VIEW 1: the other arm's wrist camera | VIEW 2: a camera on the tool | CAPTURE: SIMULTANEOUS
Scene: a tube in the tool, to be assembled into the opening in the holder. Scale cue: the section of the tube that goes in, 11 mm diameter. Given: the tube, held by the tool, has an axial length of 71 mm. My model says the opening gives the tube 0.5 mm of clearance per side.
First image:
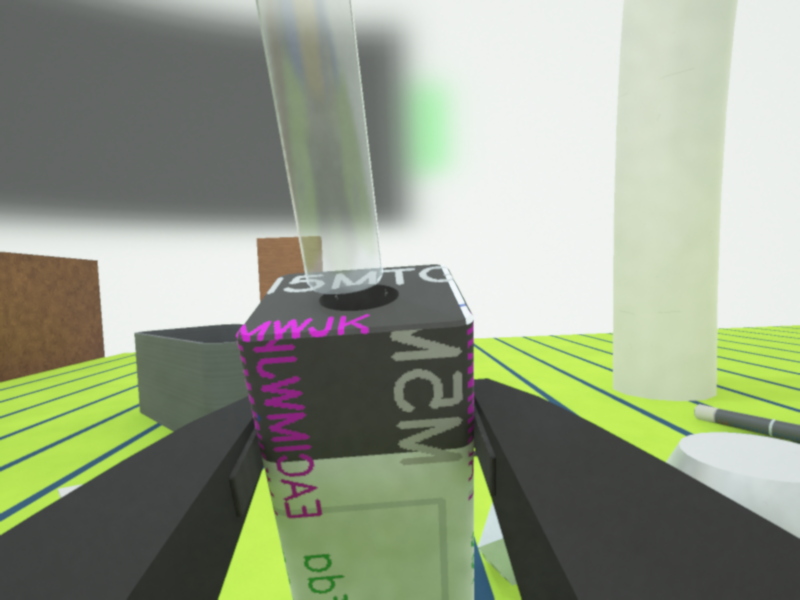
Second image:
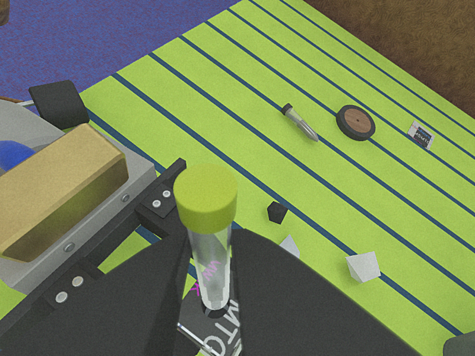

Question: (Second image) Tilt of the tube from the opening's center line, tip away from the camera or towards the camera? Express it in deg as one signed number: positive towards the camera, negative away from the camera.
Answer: 1
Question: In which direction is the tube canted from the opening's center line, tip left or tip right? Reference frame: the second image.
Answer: Left
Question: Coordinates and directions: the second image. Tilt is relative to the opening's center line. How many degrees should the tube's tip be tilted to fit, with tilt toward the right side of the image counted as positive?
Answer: 2°
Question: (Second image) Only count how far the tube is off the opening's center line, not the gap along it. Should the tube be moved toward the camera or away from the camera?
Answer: toward the camera
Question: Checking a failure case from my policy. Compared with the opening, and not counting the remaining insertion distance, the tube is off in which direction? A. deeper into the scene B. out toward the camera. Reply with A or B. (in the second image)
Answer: A
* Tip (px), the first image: [346, 282]
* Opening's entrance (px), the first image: [359, 296]
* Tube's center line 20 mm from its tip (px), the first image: [324, 135]
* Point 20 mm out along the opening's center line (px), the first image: [345, 155]
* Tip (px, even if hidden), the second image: [215, 296]
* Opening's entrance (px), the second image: [215, 302]
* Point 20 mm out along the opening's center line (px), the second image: [212, 287]
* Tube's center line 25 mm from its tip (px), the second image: [213, 272]
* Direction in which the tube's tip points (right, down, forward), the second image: [-0.04, 0.65, 0.76]
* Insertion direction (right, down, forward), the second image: [-0.02, 0.62, 0.78]
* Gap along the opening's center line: 2.6 mm
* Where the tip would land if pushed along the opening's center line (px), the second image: [215, 298]
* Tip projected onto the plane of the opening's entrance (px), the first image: [348, 299]
